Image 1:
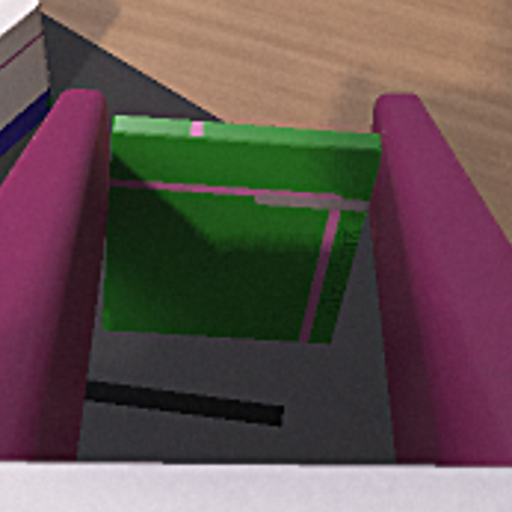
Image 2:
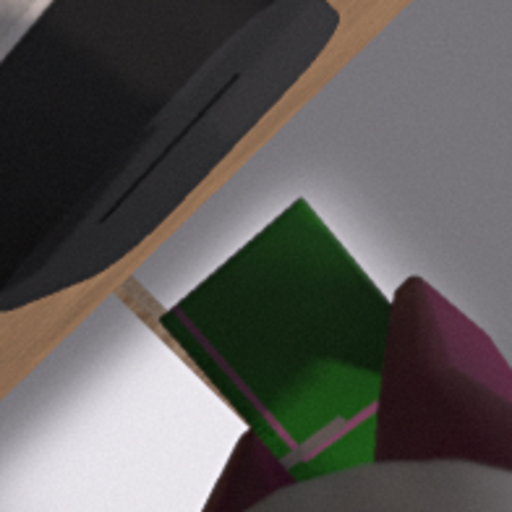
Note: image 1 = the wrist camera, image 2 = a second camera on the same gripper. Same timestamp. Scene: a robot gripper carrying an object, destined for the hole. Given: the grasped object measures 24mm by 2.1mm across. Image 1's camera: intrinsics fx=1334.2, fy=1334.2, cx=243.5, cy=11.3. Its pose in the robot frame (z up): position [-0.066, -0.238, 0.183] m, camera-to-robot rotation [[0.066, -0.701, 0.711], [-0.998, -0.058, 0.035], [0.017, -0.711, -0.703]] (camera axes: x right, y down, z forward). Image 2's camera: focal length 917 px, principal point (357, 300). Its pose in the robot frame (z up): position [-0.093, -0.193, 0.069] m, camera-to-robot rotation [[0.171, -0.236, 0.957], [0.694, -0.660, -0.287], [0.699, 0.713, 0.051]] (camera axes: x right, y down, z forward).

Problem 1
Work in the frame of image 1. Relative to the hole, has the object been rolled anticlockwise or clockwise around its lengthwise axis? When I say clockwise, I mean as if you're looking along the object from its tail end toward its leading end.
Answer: Anticlockwise
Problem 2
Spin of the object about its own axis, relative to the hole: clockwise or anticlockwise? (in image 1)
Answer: Anticlockwise
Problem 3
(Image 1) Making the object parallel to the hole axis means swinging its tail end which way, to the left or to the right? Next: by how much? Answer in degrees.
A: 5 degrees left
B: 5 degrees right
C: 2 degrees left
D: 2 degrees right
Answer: A
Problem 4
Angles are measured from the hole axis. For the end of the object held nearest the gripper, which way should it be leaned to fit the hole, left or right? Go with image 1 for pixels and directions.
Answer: left
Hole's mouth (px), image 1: (174, 401)
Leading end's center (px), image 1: (216, 329)
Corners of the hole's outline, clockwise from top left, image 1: (70, 377), (284, 406), (281, 427), (64, 397)
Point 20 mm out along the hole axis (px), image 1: (170, 302)
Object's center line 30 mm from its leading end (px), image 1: (246, 146)
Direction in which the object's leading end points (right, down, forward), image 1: [-0.10, 0.71, 0.70]
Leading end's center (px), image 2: (227, 259)
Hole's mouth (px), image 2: (167, 150)
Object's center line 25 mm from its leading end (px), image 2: (360, 416)
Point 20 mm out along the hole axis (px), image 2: (288, 273)
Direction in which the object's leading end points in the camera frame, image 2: [-0.64, -0.76, -0.09]
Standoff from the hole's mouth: 13.7 mm
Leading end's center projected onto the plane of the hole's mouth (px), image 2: (146, 177)
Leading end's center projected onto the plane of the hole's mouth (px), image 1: (216, 395)
